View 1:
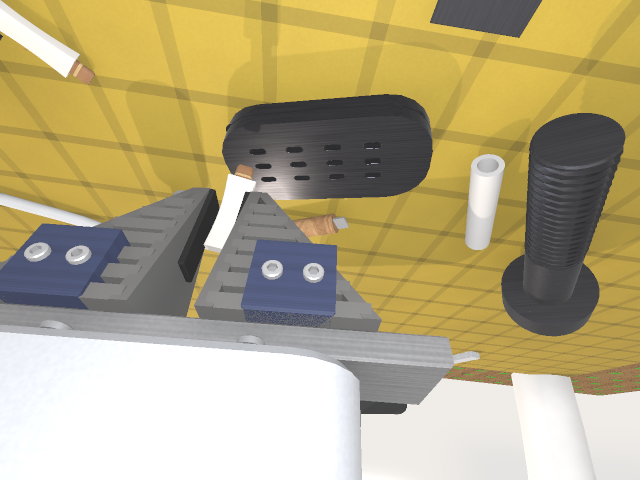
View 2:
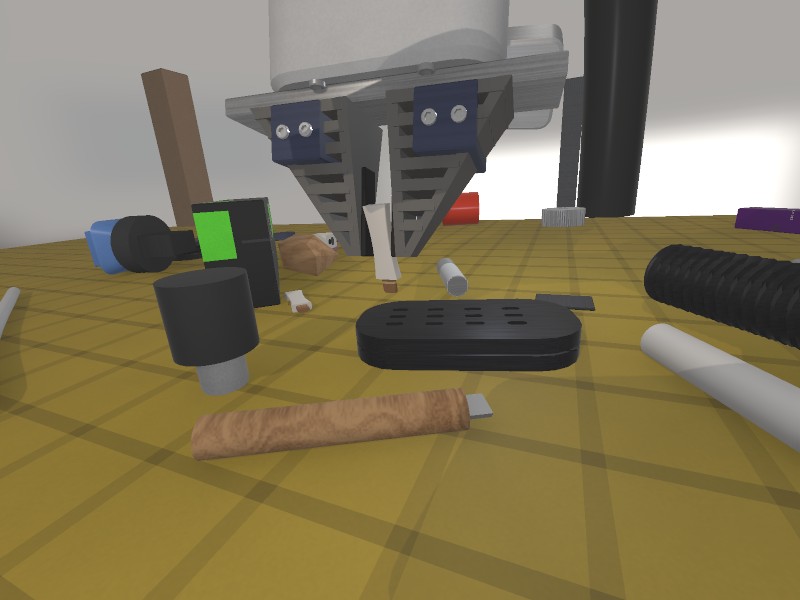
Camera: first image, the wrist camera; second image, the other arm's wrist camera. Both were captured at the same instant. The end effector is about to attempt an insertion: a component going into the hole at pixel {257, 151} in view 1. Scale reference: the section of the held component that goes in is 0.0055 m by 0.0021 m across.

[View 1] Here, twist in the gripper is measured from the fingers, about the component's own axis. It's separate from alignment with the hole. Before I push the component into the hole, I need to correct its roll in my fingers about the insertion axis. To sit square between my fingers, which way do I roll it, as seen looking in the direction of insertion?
Counterclockwise
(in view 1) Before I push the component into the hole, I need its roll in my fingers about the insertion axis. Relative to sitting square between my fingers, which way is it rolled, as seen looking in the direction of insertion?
Clockwise
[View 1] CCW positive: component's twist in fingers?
-15°
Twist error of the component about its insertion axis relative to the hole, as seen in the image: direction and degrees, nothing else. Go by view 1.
clockwise 26°
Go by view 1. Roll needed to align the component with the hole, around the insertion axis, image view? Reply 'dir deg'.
ccw 26
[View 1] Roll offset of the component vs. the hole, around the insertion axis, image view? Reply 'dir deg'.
cw 26
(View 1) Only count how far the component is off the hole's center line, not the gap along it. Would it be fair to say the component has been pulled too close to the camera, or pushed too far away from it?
pushed
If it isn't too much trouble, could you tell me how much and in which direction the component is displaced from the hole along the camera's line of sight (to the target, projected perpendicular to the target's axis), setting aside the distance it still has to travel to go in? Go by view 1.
1.6 mm away from the camera
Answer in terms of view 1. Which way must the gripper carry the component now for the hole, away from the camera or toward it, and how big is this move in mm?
Toward the camera, 1.6 mm.
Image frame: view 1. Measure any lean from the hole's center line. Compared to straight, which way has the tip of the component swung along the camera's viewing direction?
Toward the camera
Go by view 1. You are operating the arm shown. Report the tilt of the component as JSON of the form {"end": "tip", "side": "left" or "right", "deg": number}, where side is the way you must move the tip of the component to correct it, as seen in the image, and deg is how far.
{"end": "tip", "side": "left", "deg": 2}
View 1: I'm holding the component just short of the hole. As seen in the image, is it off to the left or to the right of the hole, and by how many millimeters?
To the left, 2.3 mm
